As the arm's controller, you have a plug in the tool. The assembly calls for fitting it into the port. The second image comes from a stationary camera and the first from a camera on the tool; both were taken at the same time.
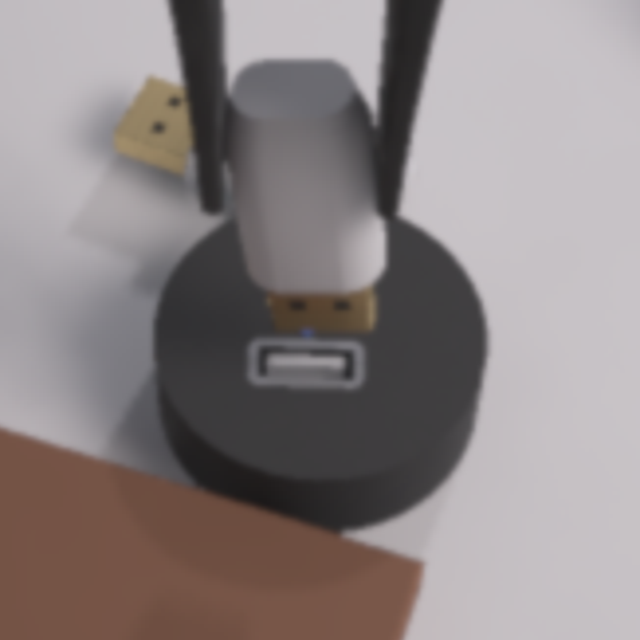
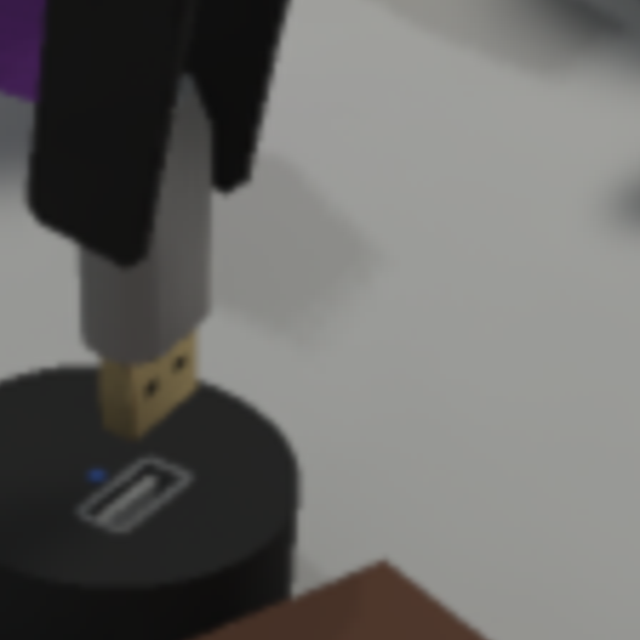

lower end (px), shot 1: [324, 316]
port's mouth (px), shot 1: [305, 363]
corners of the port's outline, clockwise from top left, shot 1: [258, 345], [354, 349], [354, 381], [256, 377]
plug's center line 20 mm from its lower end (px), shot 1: [310, 217]
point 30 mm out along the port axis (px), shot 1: [310, 221]
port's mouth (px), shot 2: [134, 494]
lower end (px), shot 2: [150, 407]
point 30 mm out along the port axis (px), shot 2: [145, 271]
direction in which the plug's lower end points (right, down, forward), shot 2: [0.08, 0.74, 0.66]
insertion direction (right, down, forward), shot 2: [0.01, 0.80, 0.60]
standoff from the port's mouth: 10.9 mm
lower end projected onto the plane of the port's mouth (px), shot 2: [146, 486]
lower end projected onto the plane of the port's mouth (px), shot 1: [322, 364]
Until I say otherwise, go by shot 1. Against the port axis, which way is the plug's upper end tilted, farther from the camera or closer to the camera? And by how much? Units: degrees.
0°
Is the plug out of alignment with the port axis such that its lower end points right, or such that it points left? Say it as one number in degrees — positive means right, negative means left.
6
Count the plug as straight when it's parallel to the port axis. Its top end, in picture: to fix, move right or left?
right
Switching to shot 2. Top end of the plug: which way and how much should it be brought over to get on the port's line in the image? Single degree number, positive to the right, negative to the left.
4°
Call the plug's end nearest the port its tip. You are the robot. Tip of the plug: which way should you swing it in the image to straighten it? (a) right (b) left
b
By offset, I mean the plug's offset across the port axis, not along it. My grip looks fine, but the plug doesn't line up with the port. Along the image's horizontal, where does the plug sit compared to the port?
To the right of it.
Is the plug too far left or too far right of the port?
right
